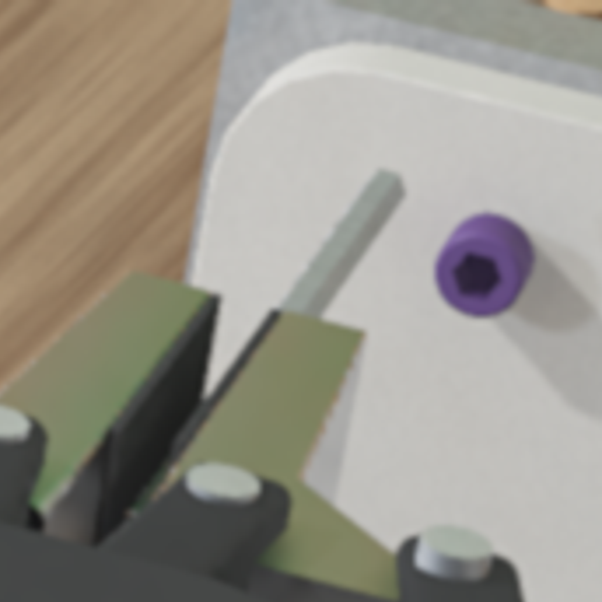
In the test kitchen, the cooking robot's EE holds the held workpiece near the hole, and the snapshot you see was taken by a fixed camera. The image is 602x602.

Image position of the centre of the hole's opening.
[477, 276]

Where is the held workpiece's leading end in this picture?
[386, 188]

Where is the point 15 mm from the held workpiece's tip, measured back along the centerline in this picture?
[341, 250]

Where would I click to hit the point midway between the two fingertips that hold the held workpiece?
[230, 398]

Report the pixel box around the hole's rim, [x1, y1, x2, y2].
[452, 252, 502, 300]

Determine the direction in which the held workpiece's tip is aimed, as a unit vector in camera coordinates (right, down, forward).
[0.24, -0.45, 0.86]

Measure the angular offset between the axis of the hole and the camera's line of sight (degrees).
23

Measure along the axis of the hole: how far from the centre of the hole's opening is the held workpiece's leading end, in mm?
8.6 mm

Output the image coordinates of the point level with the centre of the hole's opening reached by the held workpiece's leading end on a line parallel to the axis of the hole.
[410, 153]

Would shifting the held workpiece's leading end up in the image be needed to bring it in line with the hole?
no

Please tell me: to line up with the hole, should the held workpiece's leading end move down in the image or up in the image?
down

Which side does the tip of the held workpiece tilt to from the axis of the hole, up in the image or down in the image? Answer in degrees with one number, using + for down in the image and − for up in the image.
0

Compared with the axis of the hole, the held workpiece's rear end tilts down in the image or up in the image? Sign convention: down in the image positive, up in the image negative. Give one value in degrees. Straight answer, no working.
0

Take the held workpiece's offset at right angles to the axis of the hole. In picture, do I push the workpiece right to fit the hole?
Yes

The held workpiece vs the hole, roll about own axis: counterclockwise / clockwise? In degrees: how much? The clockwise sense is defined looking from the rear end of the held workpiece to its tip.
0 degrees
